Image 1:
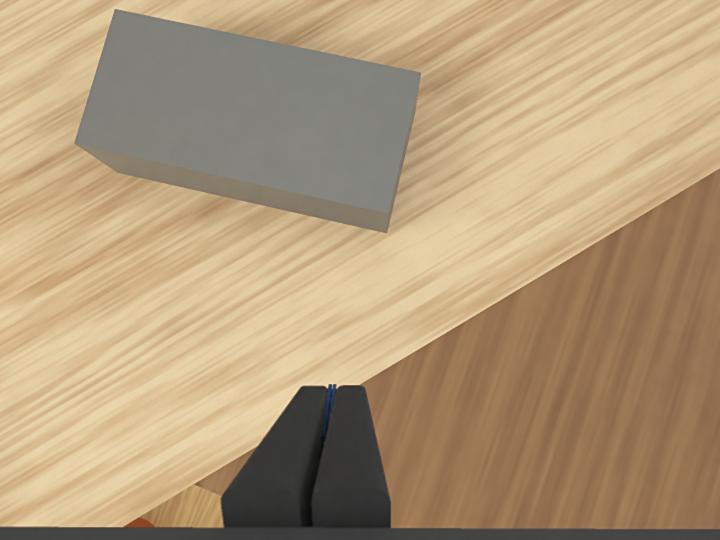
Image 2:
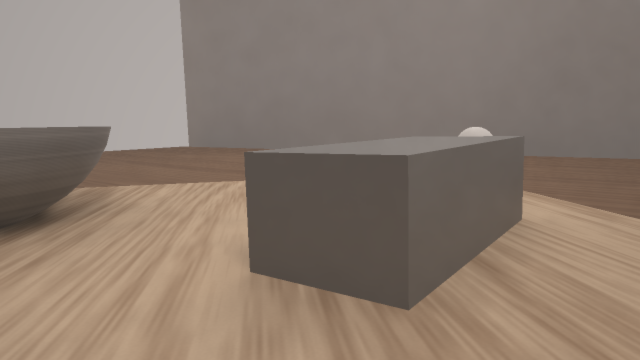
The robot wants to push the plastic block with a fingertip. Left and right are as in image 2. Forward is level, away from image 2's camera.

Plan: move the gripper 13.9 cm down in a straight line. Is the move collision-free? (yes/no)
yes
